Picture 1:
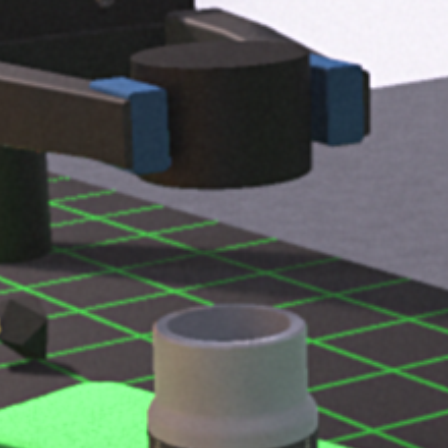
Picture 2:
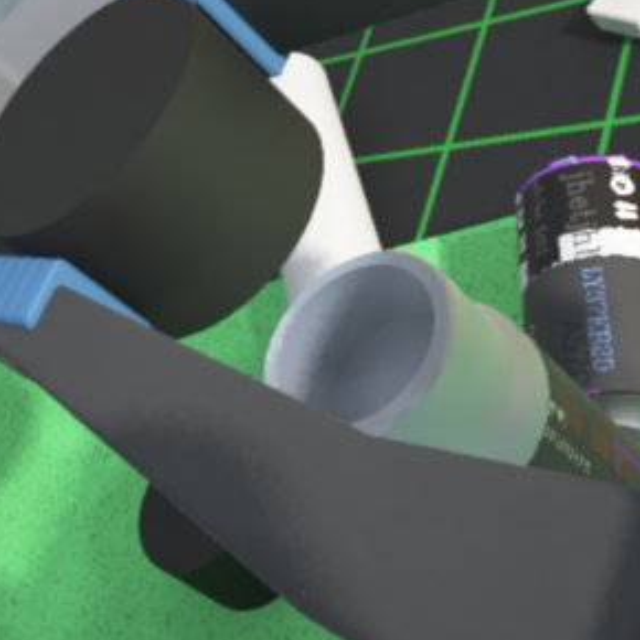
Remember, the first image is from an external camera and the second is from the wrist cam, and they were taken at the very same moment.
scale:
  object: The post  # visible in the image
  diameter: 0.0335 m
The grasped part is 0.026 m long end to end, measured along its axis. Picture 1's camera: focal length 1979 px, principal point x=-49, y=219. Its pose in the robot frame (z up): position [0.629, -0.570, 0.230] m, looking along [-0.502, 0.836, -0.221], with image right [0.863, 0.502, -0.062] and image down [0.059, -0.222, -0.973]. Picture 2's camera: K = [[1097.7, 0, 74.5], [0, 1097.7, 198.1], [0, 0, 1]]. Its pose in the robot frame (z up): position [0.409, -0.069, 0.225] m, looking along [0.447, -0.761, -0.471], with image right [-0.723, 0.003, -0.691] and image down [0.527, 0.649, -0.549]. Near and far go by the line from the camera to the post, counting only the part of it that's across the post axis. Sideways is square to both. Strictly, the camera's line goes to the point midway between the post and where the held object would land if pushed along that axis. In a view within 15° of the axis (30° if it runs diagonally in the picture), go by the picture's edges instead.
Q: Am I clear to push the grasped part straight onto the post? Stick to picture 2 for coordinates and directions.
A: Yes. It's lined up and straight, so guide it straight on.
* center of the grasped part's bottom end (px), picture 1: x=223, y=171
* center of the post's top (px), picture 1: x=228, y=323
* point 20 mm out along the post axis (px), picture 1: x=225, y=235
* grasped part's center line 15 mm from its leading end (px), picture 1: x=221, y=103
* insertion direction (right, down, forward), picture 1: [0.06, 0.97, 0.22]
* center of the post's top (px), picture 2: x=351, y=342
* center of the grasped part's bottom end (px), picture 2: x=207, y=219
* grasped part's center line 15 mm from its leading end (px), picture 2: x=133, y=156
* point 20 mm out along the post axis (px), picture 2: x=270, y=273
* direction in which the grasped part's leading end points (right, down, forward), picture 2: [0.69, 0.55, 0.47]
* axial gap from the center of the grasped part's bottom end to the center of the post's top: 34.2 mm
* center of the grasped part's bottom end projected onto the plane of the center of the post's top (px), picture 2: x=352, y=343
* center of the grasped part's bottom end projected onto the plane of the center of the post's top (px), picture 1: x=228, y=323
